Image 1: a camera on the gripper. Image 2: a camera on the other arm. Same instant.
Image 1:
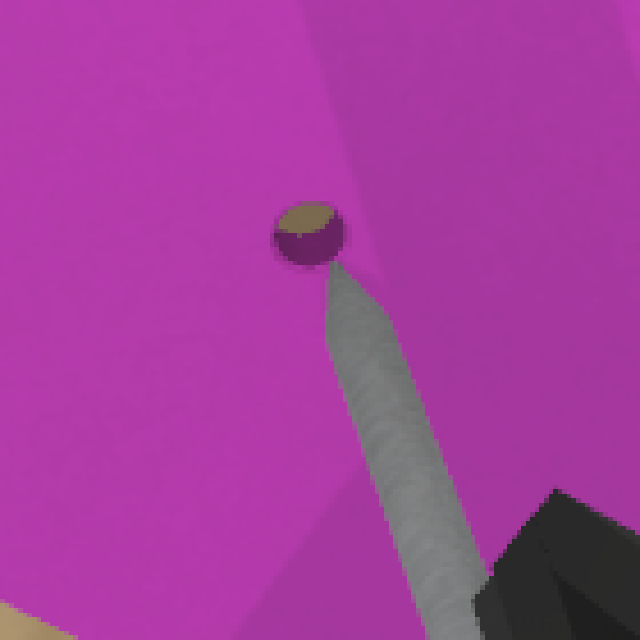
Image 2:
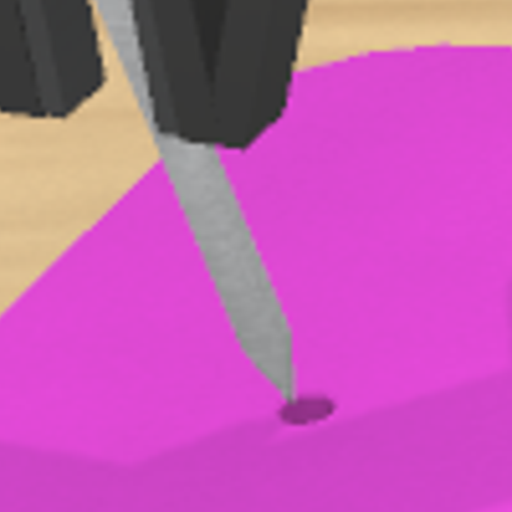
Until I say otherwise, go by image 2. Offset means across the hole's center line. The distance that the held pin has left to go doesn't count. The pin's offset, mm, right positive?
-0.8 mm
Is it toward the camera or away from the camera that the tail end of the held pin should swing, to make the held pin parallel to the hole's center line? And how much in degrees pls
away, 4°
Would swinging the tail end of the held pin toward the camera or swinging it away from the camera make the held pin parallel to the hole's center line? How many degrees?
away, 4°
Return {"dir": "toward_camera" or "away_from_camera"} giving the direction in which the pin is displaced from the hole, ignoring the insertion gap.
{"dir": "toward_camera"}
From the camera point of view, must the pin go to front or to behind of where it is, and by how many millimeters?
To behind, 0.9 mm
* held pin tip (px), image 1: (333, 264)
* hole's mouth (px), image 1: (311, 237)
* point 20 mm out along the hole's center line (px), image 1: (378, 472)
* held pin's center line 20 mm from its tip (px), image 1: (442, 563)
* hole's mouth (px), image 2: (305, 406)
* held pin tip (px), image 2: (291, 399)
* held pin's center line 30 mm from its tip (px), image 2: (135, 27)
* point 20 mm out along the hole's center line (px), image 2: (254, 140)
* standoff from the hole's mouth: 1.3 mm
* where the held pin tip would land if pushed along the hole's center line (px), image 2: (294, 416)
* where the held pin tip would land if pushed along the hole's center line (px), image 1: (329, 251)
